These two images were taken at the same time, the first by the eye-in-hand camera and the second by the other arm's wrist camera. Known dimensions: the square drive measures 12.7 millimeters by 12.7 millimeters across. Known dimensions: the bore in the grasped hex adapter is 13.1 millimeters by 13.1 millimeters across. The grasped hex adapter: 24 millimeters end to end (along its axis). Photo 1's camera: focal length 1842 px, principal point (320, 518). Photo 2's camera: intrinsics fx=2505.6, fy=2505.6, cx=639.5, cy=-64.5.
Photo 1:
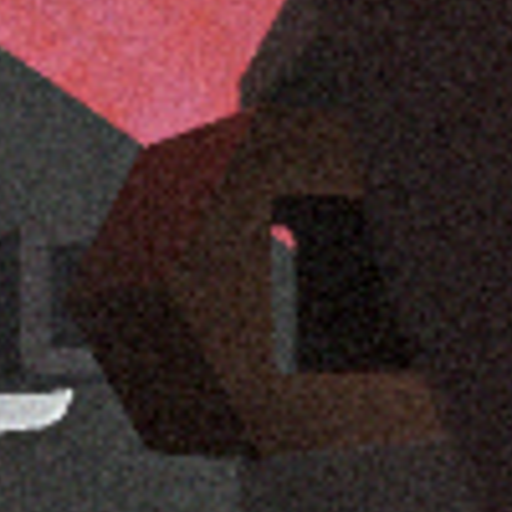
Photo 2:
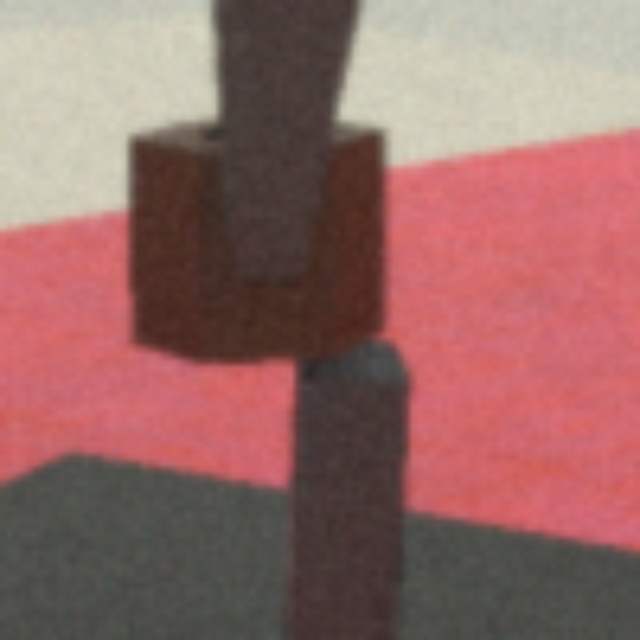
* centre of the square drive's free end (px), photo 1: (100, 296)
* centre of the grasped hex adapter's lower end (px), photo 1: (225, 302)
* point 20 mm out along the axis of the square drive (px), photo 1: (175, 271)
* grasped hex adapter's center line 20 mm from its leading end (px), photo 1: (328, 288)
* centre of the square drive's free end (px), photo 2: (353, 348)
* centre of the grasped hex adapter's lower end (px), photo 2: (260, 339)
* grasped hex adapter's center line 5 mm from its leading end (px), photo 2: (260, 296)
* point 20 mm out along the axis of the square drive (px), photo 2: (362, 179)
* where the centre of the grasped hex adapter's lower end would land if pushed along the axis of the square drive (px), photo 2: (260, 347)
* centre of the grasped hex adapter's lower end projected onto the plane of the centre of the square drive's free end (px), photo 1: (221, 303)
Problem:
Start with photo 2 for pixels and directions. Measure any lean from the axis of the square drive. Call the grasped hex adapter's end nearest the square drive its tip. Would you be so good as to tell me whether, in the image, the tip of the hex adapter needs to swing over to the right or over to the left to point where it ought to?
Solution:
It needs to swing 3° over to the left.
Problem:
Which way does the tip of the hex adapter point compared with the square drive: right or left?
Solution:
Right
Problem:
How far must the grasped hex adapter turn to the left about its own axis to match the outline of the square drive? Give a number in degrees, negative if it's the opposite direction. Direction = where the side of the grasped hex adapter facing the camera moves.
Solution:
1
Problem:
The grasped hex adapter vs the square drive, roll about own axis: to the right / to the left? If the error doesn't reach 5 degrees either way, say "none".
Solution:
none
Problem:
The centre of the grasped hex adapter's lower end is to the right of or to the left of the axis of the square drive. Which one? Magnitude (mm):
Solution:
left, 10.8 mm
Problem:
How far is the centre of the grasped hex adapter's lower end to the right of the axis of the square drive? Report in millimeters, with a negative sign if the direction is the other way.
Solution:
-10.8
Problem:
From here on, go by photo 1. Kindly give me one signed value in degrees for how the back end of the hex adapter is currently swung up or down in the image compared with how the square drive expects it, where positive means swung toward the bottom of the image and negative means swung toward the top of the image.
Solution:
+3°
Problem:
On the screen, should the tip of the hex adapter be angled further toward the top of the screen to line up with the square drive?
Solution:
No
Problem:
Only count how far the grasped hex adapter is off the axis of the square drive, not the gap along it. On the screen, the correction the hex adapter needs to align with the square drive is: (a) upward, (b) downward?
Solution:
(a) upward
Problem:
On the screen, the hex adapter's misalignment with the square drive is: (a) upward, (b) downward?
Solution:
(b) downward
